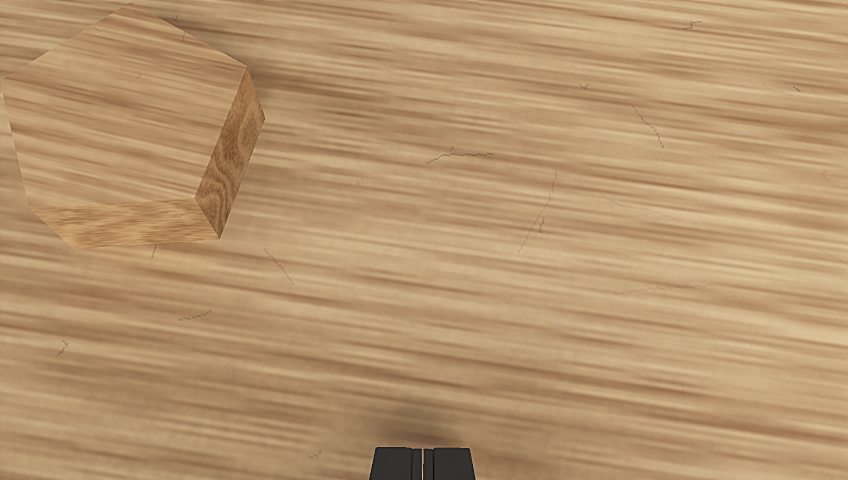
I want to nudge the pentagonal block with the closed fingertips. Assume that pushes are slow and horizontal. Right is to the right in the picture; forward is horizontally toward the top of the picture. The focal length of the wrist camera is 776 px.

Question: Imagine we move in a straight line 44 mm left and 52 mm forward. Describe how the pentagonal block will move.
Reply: It slides along with almost no turn.

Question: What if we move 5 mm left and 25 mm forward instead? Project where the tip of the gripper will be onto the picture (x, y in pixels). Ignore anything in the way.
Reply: (393, 318)
